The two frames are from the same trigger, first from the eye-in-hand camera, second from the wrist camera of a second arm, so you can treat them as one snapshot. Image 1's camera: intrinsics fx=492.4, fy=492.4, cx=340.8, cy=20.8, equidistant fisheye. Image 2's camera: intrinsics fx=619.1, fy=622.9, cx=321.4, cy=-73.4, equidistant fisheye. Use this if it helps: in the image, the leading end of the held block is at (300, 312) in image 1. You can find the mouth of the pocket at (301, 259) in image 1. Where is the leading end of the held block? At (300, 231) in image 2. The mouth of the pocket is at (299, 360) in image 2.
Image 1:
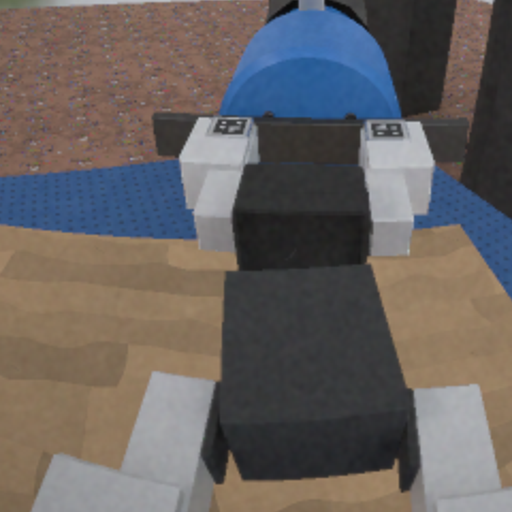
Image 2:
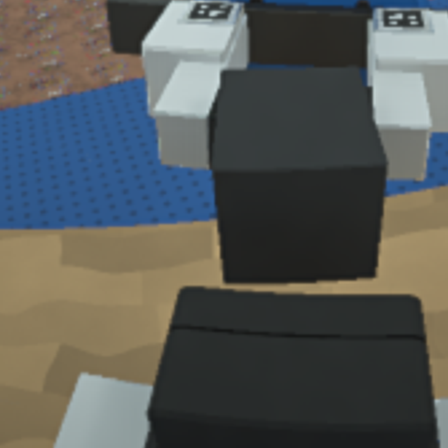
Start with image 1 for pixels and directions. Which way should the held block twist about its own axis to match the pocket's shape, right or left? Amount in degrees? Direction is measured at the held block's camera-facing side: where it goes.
0°

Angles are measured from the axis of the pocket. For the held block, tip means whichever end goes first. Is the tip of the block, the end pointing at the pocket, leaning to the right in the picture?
No

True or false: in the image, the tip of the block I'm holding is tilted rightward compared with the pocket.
False

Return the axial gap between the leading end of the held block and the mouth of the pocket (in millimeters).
26.2 mm

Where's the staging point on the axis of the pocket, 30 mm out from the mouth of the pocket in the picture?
(296, 340)

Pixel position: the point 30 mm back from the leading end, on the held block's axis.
(313, 417)

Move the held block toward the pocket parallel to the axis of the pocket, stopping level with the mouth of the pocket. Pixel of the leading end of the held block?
(304, 242)

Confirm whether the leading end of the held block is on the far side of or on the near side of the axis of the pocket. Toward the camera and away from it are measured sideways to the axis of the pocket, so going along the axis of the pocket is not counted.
near side

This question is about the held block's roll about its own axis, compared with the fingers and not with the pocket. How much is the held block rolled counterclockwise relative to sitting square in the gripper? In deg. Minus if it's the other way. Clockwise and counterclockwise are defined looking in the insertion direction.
0

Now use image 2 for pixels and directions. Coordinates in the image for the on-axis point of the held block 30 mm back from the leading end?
(291, 144)

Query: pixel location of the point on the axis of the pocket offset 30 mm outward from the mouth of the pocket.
(306, 244)

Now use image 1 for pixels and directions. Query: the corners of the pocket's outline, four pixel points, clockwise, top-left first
(235, 212), (364, 215), (358, 298), (246, 295)

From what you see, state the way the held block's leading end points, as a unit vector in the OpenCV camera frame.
[-0.14, -0.29, 0.95]

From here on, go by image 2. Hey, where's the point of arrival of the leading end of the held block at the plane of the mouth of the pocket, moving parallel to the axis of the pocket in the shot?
(293, 336)
